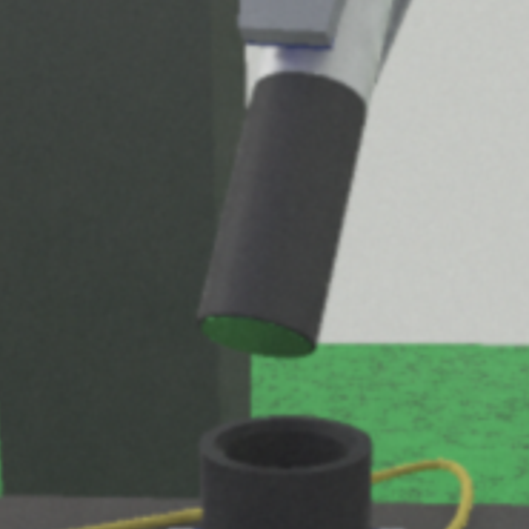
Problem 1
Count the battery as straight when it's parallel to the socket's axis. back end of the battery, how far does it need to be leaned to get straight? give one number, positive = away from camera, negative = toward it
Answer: -32.7°
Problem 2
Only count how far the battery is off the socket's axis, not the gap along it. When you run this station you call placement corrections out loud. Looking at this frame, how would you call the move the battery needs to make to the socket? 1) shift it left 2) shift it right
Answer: 2
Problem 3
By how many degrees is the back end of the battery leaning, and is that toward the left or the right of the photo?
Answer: 12.6°, toward the right.
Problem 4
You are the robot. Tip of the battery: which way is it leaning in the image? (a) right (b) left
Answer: b
